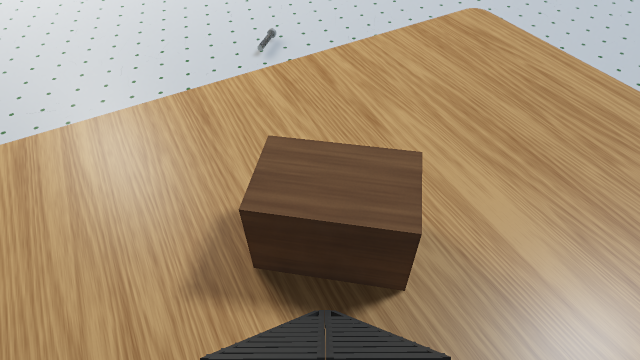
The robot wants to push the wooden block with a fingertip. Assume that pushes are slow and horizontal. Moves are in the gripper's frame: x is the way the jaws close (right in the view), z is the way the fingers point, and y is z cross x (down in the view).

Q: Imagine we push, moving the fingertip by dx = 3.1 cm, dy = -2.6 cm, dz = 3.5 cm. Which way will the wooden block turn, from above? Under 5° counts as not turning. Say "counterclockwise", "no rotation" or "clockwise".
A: counterclockwise

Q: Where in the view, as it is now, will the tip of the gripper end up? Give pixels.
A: (389, 228)

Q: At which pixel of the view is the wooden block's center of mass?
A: (335, 211)

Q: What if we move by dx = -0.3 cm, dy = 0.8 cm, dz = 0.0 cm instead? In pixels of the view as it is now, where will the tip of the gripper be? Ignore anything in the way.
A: (316, 334)

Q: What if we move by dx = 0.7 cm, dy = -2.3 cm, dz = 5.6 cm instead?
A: (338, 221)

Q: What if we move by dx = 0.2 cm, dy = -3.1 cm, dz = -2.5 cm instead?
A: (329, 268)

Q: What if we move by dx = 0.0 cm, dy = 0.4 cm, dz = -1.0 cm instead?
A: (325, 341)
